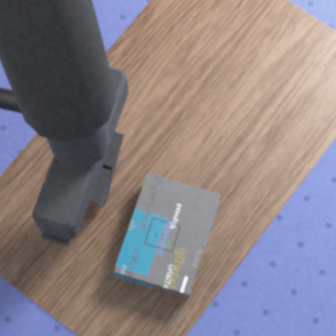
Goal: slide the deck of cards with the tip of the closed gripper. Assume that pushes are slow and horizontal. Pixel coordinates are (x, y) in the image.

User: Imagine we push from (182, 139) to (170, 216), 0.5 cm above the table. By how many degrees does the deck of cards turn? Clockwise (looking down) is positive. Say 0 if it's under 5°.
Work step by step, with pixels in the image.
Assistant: In the image, it goes mostly down.
The center of mass is at (167, 235).
The push's line passes through the center of mass.
Pushing down, through the center of mass, slides it with almost no turn.
Answer: 0
